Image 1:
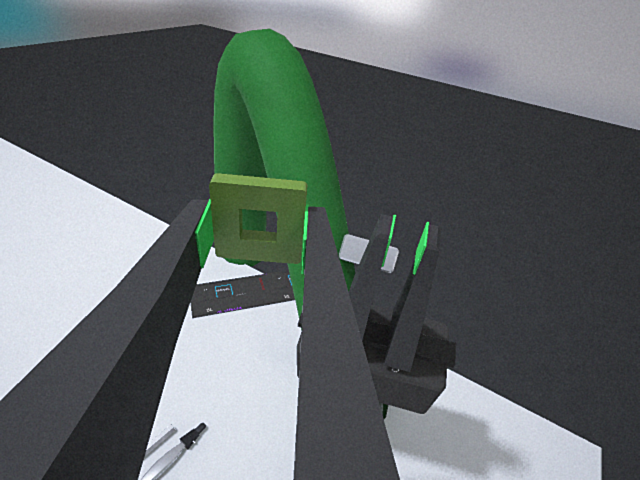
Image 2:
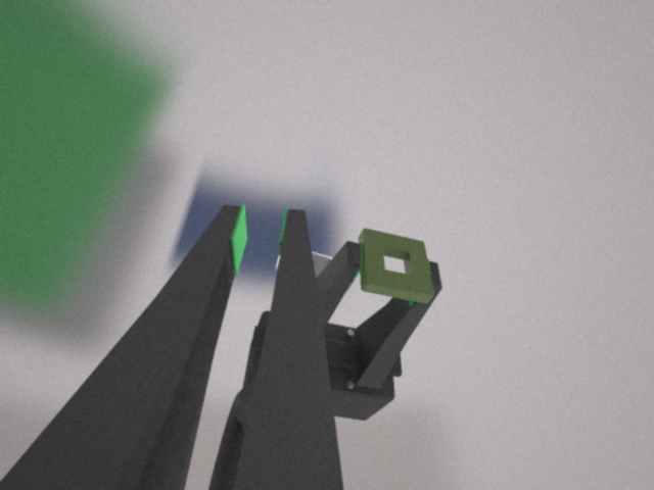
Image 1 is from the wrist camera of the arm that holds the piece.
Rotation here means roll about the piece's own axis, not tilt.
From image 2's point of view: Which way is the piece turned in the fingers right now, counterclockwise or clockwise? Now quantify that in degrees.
2° counterclockwise
